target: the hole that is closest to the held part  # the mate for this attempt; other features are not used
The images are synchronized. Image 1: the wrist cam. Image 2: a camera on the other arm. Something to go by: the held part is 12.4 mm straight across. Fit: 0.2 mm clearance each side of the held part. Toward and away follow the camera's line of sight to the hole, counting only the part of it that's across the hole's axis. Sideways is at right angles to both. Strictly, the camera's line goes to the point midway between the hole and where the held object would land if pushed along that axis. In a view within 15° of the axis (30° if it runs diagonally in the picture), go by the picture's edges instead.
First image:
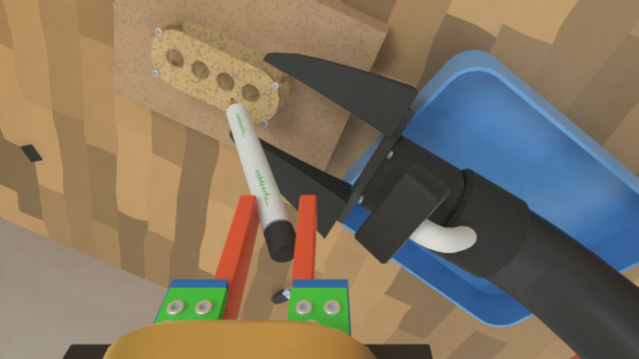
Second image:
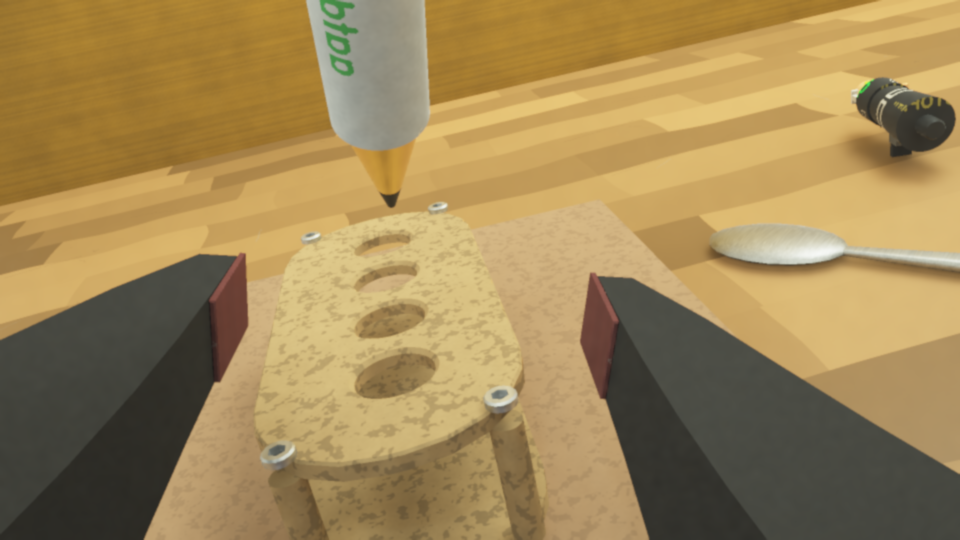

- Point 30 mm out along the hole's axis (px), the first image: [231, 111]
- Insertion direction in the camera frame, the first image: [0.24, -0.54, 0.80]
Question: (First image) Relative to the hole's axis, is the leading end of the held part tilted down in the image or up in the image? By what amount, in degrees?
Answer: 26.1 degrees up
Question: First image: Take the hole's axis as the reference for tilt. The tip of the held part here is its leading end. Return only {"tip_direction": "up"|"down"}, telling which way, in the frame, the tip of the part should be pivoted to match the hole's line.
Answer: {"tip_direction": "down"}
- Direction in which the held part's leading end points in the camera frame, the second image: [-0.02, 0.55, 0.83]
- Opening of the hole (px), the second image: [393, 371]
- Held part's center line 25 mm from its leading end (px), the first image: [238, 118]
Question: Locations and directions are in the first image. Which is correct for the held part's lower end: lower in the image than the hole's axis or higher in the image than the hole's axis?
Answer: Higher
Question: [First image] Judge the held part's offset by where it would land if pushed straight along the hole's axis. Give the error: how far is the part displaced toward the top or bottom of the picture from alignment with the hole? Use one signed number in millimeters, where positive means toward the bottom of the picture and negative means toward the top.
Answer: -5 mm
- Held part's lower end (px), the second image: [391, 204]
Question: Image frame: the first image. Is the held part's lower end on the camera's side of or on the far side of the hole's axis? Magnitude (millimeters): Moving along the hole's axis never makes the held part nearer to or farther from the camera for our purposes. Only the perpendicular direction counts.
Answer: 4 mm to the camera's side
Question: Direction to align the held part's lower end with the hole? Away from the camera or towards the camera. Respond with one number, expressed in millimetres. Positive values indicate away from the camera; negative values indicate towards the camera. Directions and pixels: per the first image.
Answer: +4
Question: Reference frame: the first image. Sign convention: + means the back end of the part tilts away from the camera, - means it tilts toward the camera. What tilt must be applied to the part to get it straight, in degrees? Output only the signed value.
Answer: +23.1
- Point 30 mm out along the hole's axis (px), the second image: [343, 189]
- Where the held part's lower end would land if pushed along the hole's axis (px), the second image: [429, 353]
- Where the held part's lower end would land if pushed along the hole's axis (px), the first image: [248, 84]
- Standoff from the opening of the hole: 25 mm
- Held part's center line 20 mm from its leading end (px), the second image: [378, 103]
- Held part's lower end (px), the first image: [232, 98]
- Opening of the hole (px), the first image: [250, 94]
